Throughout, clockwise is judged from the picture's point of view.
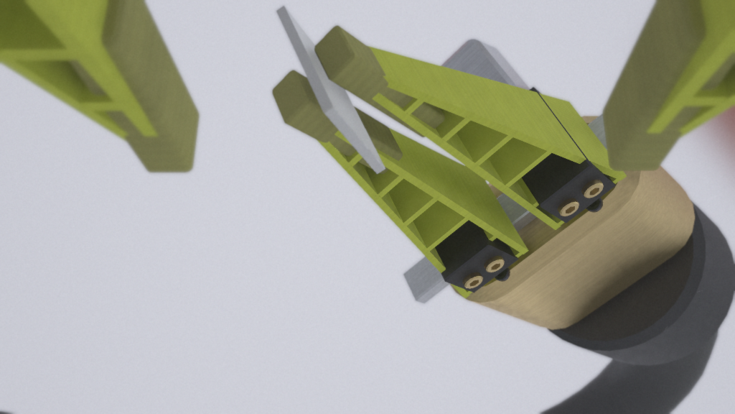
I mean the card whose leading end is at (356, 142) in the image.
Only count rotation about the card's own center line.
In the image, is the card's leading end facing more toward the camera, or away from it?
Toward
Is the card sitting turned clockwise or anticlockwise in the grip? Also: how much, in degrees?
15 deg clockwise
